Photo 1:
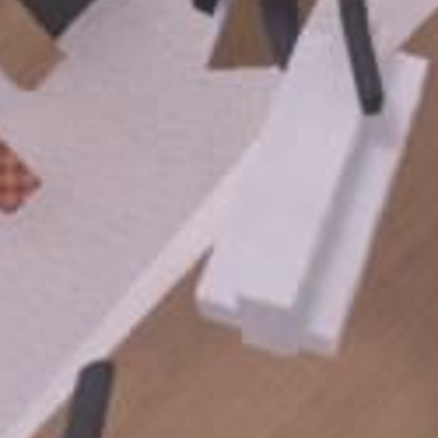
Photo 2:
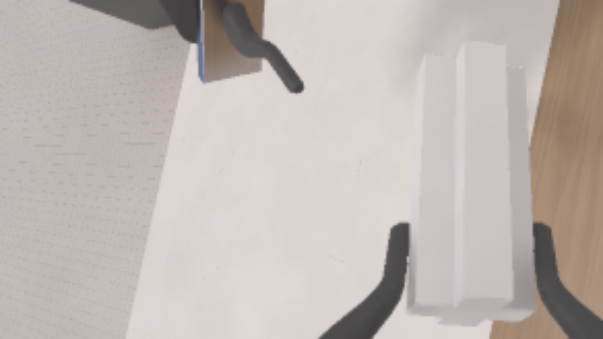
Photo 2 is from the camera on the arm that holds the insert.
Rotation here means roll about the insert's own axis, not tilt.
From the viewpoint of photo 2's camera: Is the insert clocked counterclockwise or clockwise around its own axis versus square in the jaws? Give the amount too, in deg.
16 deg clockwise
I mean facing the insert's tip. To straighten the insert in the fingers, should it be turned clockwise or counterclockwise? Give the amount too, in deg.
16 deg clockwise
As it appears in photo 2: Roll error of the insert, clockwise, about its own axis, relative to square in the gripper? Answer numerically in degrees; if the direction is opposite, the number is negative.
16
